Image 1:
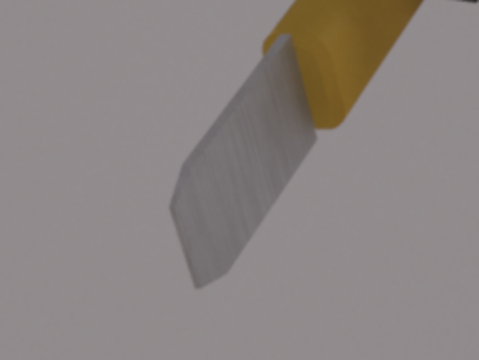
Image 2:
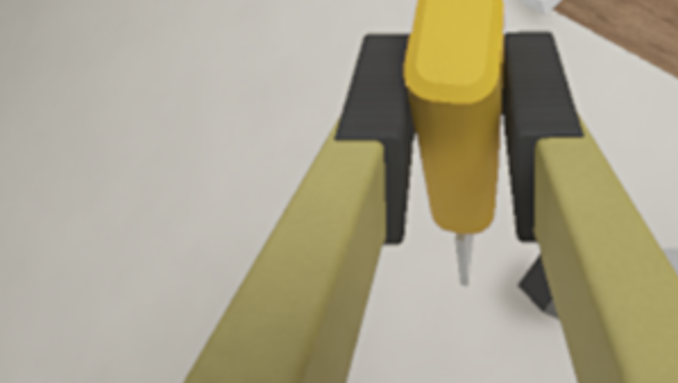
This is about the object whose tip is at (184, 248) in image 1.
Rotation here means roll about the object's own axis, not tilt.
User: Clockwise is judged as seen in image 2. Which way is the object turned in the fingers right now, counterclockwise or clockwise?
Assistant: clockwise
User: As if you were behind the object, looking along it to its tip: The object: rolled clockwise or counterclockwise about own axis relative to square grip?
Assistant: clockwise
